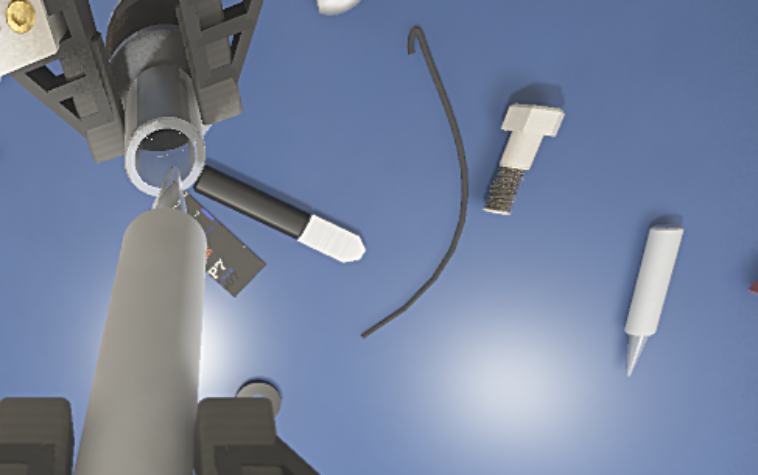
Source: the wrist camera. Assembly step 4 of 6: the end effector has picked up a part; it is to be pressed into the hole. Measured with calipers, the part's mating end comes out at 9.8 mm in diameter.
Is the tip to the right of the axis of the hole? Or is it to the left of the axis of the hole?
right
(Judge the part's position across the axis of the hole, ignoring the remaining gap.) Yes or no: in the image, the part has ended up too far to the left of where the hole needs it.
No
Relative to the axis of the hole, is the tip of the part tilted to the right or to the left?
right
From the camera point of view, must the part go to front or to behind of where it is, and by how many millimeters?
To front, 1.7 mm
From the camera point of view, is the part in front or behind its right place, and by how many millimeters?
Behind, 1.7 mm
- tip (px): (174, 171)
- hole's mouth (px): (164, 159)
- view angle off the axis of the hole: 25°
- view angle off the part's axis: 26°
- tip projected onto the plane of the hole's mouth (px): (173, 166)
